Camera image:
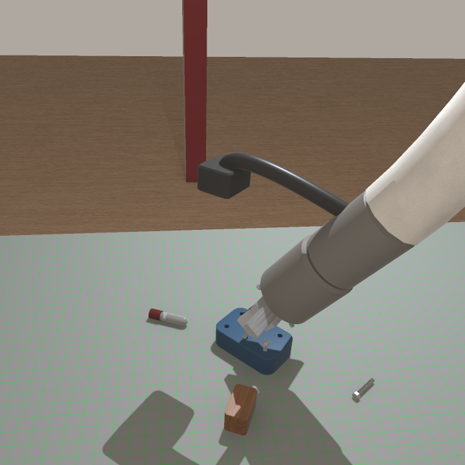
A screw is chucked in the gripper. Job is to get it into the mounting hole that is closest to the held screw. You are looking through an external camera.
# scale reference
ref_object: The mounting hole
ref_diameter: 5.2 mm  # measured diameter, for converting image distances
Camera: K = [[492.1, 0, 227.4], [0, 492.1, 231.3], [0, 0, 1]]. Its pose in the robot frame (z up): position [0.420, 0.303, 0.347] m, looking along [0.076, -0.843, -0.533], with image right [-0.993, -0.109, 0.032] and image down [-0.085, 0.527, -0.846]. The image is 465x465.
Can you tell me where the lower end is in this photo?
(244, 337)
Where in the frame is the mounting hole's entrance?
(245, 337)
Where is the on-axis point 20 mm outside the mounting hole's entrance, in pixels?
(246, 322)
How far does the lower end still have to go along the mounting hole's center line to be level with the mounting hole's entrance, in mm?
2 mm
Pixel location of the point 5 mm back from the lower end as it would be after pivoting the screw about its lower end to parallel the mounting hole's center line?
(244, 333)
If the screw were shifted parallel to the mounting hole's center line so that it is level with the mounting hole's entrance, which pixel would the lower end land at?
(244, 338)
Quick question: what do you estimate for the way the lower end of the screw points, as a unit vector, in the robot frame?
[0.31, -0.07, -0.95]
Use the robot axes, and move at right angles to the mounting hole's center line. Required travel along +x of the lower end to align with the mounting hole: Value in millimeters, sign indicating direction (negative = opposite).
-1
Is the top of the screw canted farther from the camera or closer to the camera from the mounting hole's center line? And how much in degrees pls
Hard to tell from this view: probably between 23 degrees closer and 21 degrees farther. I'd look again from closer, or from another side.
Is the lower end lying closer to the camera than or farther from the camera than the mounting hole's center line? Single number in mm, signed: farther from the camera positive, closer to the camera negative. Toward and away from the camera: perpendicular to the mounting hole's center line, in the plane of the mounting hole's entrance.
-2
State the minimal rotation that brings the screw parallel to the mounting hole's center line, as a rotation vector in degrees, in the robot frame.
[4, 18, 0]
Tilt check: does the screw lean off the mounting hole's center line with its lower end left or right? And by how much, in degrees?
Hard to tell from this view: somewhere between 22 degrees left and 9 degrees right. A closer look or another angle would help.
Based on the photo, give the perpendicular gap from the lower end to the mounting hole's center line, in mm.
2 mm
